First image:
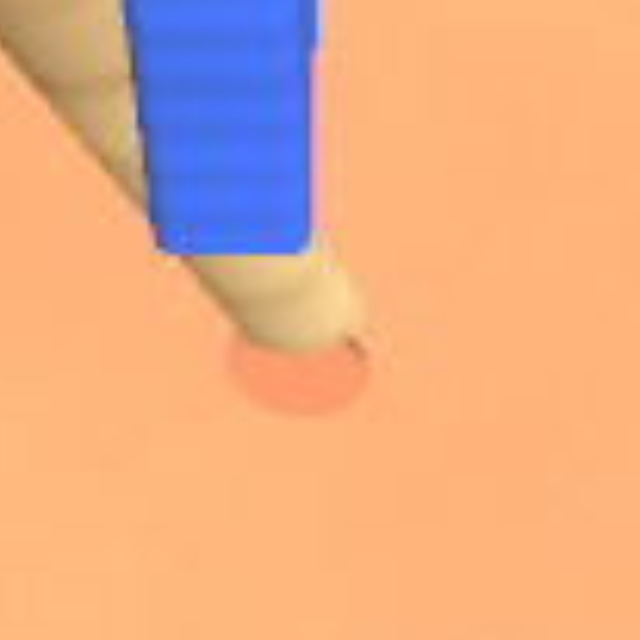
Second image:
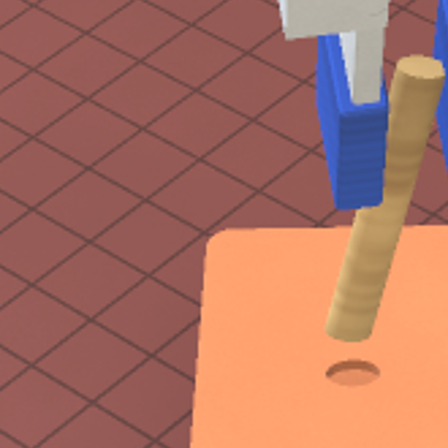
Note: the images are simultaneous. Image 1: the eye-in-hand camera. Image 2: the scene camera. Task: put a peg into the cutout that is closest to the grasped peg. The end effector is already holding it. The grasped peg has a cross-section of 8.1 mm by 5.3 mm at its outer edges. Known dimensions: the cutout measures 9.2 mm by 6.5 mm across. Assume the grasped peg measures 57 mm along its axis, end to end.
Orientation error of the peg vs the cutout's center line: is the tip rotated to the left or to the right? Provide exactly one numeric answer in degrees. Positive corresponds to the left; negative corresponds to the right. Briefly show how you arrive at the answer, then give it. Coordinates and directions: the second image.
Tip at [348, 331]
50 mm back along its center line: [412, 102]
If it were straight, that would be at [335, 96]
The difference has a component of 76.2 px to the right
At about 6.44 px/mm, that's 76.2 / 6.44 = 11.8 mm
Its top leans asin(11.8 / 50) = 14° that way, so its tip points to the left
So: 14
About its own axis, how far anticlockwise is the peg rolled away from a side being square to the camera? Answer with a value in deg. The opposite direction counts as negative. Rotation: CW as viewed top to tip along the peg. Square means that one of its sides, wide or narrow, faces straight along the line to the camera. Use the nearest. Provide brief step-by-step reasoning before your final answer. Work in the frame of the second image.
Across its tip, its midline runs from [324, 330] to [371, 331]
Square to the camera, that would run from [325, 324] to [370, 337]
So it's rolled about 20° anticlockwise
So: 20
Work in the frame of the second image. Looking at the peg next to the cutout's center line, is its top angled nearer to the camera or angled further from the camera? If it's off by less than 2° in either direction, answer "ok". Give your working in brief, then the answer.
If it were straight, the peg would be seen about 47° from end-on
It's seen about 47° from end-on
Its top leans 47 - 47 = 0°
So: ok
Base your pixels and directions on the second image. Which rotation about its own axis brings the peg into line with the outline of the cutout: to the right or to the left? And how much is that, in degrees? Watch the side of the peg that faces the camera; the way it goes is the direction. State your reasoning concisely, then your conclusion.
Across its tip, its midline runs from [324, 330] to [371, 331]
Matched to the cutout, that would run from [324, 327] to [371, 334]
So it's rolled about 10° to the right
So: 10° left
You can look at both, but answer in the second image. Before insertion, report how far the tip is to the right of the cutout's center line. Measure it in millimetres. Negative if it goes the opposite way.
-0.5
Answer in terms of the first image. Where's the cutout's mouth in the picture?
[297, 366]
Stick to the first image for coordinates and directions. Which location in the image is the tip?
[300, 310]
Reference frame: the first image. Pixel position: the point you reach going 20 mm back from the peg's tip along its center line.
[201, 182]
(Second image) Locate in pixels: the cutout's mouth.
[353, 373]
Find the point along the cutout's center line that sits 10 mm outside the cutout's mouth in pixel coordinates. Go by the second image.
[351, 330]
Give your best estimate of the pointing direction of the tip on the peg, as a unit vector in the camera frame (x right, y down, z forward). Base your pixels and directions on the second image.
[-0.19, 0.69, 0.69]
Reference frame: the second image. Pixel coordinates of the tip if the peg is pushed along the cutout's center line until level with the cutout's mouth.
[350, 375]
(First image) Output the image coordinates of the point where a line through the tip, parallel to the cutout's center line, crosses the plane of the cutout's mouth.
[306, 360]
